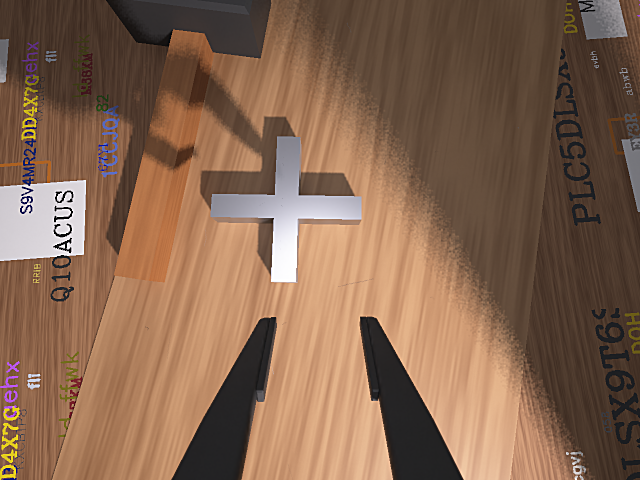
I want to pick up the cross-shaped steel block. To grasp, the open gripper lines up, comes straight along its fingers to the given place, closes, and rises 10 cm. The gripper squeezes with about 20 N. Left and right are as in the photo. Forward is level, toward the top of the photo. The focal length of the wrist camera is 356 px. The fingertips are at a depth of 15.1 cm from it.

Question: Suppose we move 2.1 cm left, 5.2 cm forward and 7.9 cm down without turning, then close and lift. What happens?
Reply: It's held firmly, and lifts cleanly.

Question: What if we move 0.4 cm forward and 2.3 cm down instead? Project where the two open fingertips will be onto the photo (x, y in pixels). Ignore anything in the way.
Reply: [282, 310] and [354, 310]

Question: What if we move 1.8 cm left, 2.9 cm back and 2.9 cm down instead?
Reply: [247, 378] and [318, 377]
